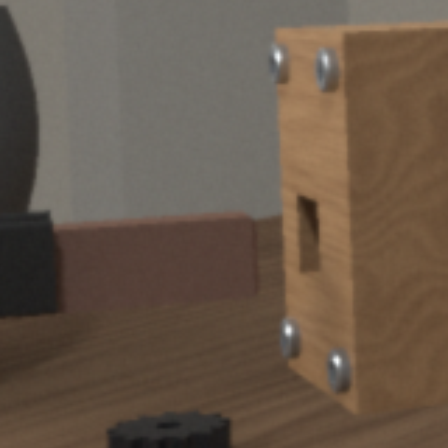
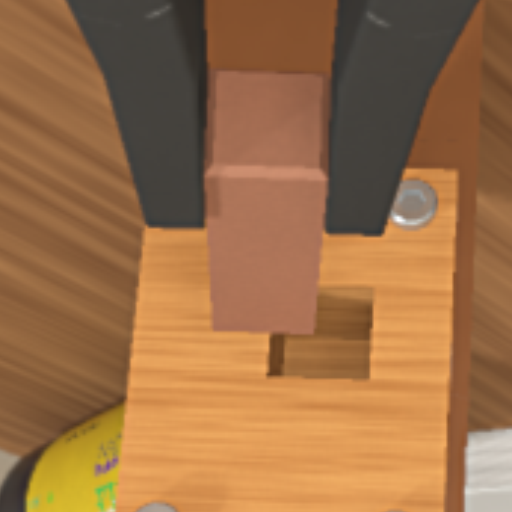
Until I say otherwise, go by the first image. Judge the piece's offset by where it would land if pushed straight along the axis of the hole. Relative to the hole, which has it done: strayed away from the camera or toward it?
toward
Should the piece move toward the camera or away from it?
away
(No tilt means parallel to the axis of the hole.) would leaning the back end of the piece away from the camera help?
no
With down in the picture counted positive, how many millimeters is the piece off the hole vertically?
1.5 mm
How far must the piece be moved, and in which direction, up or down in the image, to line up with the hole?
1.5 mm up
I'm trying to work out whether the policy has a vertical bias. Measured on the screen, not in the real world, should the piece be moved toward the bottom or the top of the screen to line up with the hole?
Top
